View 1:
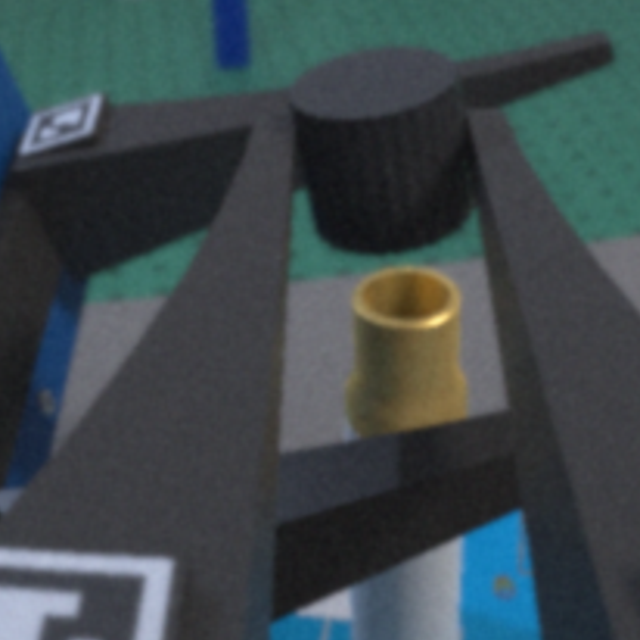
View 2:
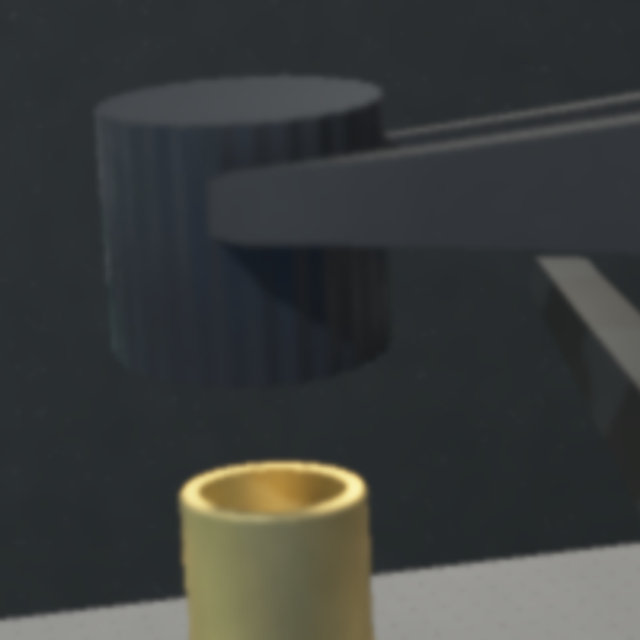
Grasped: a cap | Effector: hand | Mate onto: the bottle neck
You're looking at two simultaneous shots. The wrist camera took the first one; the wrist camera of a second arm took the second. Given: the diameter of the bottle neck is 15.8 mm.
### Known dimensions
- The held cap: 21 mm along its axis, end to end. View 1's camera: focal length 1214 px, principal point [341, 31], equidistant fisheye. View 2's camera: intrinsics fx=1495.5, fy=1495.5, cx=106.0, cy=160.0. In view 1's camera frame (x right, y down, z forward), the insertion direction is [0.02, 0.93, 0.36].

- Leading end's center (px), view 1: [393, 212]
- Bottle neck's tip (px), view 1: [406, 295]
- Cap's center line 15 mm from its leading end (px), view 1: [378, 117]
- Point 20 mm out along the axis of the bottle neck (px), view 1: [406, 174]
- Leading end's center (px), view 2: [251, 339]
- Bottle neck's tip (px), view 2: [272, 488]
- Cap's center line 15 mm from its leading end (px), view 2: [241, 165]
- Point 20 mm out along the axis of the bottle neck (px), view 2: [259, 257]
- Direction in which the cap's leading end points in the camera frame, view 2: [0.07, 0.98, 0.20]
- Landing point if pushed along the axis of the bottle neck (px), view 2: [260, 495]
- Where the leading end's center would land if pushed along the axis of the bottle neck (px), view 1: [394, 291]

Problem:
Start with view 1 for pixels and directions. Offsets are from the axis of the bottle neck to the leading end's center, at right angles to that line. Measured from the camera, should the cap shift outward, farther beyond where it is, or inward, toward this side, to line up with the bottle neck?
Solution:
Inward

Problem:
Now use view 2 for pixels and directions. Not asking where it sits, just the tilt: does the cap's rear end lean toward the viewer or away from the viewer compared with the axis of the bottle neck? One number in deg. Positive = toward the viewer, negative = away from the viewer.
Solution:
8

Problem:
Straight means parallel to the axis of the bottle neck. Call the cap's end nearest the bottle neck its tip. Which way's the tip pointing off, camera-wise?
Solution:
Away from the camera.
